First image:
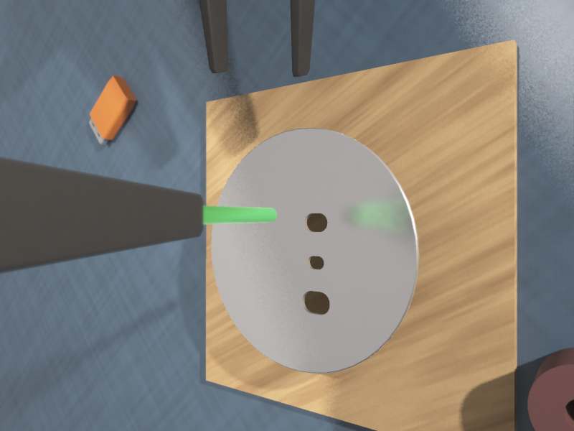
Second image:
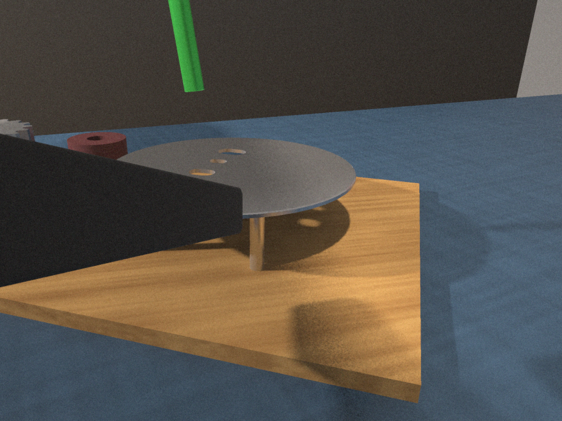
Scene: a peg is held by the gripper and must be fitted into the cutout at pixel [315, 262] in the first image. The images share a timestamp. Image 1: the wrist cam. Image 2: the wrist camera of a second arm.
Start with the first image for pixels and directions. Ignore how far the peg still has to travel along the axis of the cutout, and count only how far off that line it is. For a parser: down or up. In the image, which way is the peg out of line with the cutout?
up

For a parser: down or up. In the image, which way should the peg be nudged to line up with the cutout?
down

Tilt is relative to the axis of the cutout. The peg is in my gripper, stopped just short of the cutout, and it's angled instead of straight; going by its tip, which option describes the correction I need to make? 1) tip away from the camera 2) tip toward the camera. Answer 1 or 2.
2
